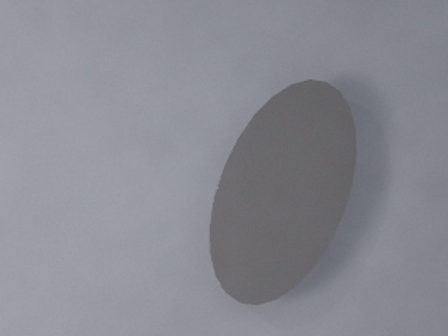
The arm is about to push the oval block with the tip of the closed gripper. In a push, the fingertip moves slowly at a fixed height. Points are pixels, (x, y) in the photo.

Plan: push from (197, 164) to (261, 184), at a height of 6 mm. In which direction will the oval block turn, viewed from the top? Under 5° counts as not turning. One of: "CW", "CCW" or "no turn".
no turn
